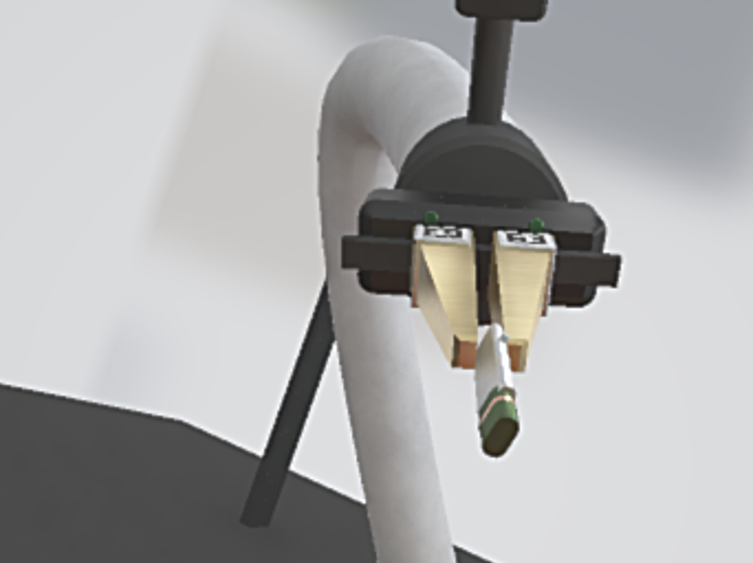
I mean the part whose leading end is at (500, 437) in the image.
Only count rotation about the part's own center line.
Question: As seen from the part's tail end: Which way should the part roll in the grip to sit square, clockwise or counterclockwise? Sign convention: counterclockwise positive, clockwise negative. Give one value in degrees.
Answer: -24
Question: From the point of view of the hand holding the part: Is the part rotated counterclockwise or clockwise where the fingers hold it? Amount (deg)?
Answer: counterclockwise, 24 degrees
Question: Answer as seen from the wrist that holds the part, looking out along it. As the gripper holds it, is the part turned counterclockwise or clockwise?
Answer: counterclockwise
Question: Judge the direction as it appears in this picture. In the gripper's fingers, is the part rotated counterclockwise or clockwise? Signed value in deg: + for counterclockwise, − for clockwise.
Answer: -24
